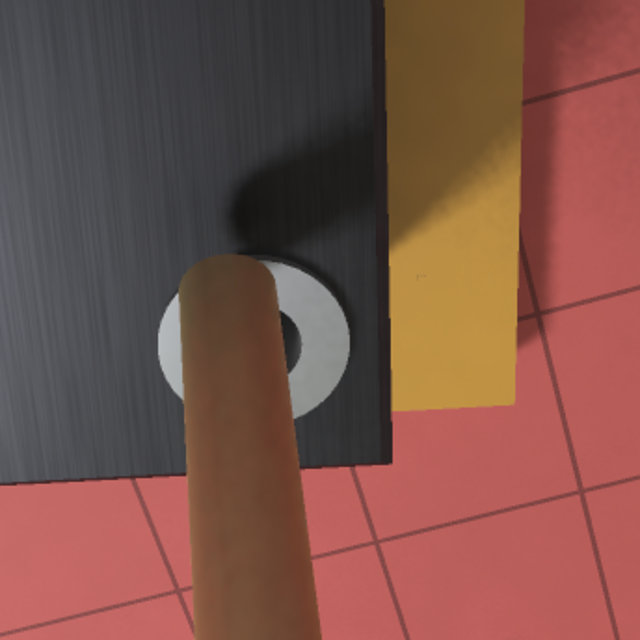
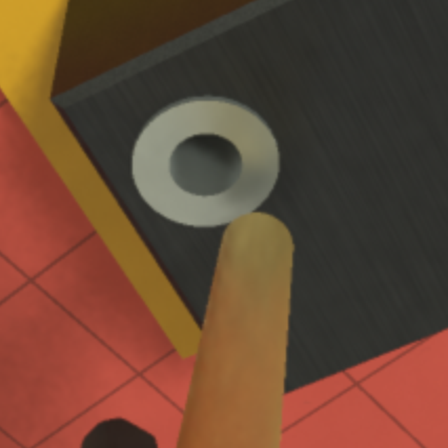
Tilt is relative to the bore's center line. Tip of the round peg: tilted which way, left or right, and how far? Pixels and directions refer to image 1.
3° to the left
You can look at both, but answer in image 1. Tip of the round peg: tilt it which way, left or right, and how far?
3° to the right
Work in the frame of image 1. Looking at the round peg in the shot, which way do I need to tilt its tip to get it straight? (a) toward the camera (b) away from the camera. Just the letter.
b
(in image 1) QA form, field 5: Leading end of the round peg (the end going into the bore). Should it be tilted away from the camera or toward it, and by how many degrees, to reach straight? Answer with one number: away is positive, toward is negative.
15°
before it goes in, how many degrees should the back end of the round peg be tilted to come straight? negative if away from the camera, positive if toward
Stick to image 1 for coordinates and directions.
+15°
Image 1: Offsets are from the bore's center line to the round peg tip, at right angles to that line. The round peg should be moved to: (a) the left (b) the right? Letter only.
b
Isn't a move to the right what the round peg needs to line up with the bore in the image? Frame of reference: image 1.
Yes
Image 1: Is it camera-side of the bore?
Yes.
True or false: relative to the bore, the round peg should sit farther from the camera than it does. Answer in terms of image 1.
True
